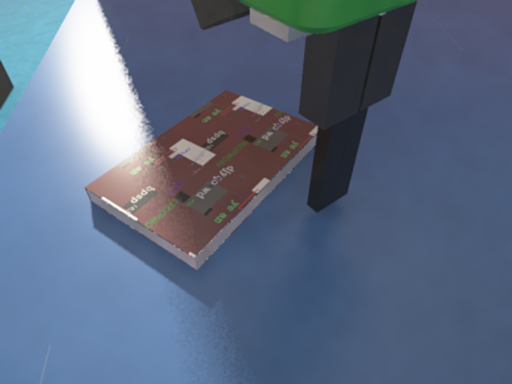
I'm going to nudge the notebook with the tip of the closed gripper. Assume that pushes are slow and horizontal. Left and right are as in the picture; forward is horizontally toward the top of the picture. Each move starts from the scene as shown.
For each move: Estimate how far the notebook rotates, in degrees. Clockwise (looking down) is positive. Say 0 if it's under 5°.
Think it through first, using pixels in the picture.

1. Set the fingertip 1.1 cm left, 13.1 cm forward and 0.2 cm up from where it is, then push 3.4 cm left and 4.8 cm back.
Center of mass: [214, 161]
Path: [295, 91] to [258, 122]
The line of the push goes through the center of mass.
That leaves almost no lever to turn it.
Answer: 0

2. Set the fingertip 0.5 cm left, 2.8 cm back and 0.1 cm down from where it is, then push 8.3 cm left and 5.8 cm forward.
Center of mass: [214, 161]
Path: [324, 235] to [197, 170]
Looking along the push, its line passes 1.3 cm left of the center of mass.
Pushing on the left turns it clockwise.
Answer: 22

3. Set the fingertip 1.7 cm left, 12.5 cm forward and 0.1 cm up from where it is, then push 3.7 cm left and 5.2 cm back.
Center of mass: [214, 161]
Path: [288, 96] to [246, 131]
Looking along the push, its line passes 0.2 cm right of the center of mass.
That leaves almost no lever to turn it.
Answer: 0
